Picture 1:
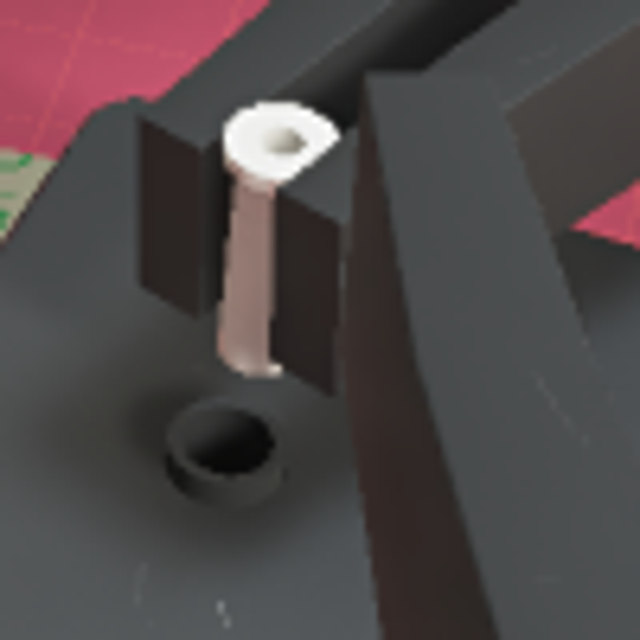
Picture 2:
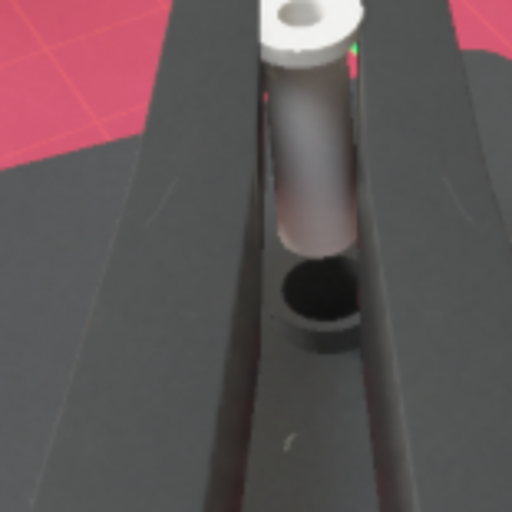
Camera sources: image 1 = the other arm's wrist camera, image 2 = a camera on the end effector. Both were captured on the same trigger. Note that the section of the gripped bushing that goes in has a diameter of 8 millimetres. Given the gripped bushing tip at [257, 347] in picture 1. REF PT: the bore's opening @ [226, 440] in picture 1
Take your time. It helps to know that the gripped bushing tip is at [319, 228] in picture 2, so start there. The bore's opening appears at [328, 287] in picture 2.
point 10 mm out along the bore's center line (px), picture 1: [234, 371]
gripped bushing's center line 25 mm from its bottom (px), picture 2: [303, 32]
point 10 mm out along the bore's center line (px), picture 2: [322, 218]
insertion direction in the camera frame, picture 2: [0.06, 0.78, 0.63]
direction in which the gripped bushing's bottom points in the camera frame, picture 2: [0.06, 0.78, 0.63]
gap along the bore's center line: 0.0115 m
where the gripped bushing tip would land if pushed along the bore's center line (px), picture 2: [325, 308]
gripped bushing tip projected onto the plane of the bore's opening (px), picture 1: [247, 426]
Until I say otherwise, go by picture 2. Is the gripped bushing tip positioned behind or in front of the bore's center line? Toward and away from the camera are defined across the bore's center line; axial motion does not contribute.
in front
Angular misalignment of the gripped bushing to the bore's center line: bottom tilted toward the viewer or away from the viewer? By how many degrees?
0 deg
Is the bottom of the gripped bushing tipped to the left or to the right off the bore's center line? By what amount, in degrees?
0 deg
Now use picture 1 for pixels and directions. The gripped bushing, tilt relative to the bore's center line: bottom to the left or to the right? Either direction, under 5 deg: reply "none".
none
